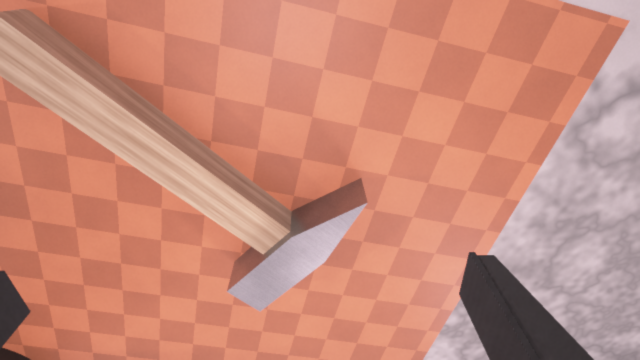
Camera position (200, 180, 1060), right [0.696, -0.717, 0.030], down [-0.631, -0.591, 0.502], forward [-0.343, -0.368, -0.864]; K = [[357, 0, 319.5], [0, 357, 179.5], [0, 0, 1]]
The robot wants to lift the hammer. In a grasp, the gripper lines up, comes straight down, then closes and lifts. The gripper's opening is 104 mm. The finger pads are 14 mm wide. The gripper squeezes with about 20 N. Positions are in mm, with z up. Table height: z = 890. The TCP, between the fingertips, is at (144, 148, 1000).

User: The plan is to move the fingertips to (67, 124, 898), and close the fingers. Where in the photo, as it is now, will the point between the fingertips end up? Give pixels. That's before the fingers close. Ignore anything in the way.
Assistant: (221, 241)

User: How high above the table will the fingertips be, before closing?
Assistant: 8 mm

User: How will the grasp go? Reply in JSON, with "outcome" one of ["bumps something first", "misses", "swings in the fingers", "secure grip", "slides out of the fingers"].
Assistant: {"outcome": "bumps something first"}
